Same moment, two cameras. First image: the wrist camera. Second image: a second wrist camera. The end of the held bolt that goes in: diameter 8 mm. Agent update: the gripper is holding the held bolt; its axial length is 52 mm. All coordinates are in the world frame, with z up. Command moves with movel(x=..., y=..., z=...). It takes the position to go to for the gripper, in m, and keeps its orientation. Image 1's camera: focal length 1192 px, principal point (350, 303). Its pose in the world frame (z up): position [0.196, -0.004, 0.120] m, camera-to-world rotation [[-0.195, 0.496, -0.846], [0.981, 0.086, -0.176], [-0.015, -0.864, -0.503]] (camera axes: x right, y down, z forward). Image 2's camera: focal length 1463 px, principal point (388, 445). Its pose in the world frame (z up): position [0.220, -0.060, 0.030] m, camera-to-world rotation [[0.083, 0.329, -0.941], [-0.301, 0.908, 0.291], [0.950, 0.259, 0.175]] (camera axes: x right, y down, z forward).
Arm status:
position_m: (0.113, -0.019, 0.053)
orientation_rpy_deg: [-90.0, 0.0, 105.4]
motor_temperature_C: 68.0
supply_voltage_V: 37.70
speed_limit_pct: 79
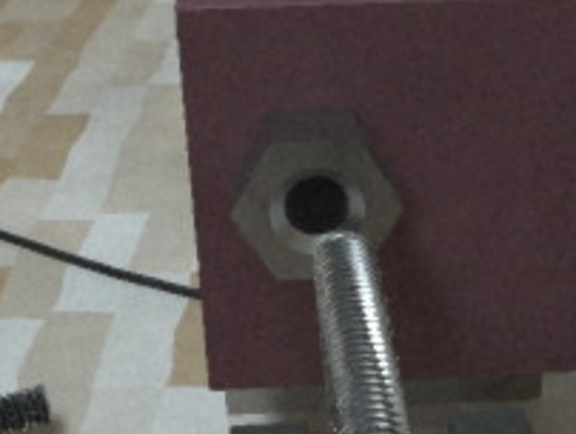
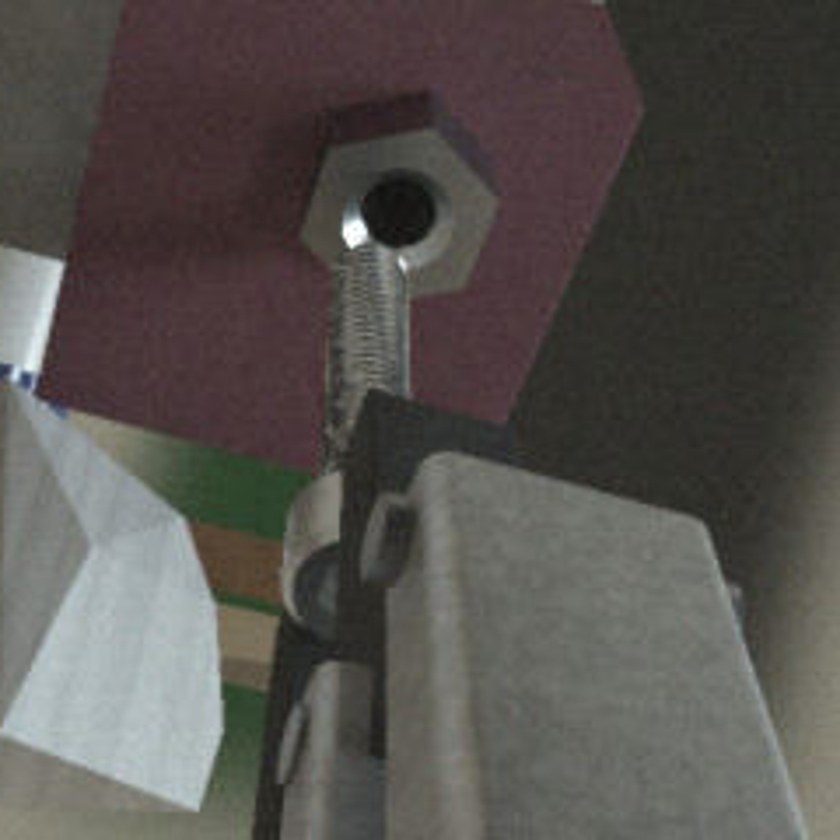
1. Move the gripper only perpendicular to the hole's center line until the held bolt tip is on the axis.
movel(x=0.114, y=-0.022, z=0.055)
